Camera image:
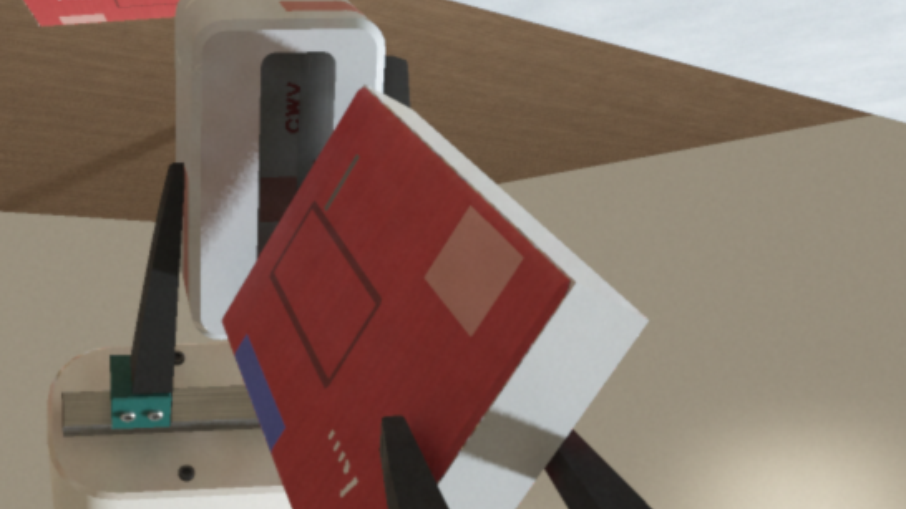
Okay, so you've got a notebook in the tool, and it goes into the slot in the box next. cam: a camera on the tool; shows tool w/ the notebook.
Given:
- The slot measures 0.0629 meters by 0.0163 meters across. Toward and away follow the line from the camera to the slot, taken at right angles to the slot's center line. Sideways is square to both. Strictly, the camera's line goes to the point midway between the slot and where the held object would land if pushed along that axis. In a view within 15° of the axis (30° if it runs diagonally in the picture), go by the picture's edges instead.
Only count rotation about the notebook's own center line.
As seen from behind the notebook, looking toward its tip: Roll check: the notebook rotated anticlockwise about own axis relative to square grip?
No

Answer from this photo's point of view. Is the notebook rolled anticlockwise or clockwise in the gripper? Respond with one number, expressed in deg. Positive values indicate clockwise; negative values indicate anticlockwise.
29

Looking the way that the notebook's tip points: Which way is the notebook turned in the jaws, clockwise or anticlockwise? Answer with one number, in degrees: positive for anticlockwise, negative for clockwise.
-29
